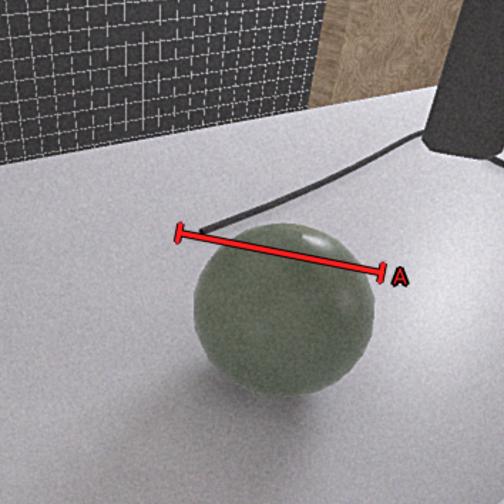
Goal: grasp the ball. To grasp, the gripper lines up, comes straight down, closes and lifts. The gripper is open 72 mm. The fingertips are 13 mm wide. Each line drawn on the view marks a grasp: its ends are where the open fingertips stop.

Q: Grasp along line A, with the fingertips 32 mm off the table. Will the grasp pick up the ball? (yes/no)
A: no
